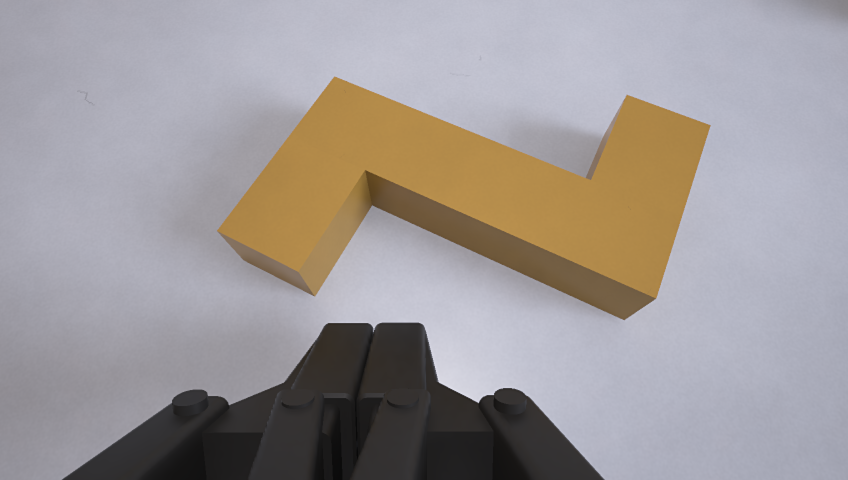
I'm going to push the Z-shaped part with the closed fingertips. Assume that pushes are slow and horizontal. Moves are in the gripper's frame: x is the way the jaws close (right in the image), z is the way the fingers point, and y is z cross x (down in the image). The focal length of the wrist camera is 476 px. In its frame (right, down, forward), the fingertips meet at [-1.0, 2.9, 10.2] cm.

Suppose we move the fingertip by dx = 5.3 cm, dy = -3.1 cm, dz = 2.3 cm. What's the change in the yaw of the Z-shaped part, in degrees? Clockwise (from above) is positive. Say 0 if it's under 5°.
-23

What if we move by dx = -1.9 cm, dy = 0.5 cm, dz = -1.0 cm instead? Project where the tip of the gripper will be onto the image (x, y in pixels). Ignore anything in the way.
[276, 425]
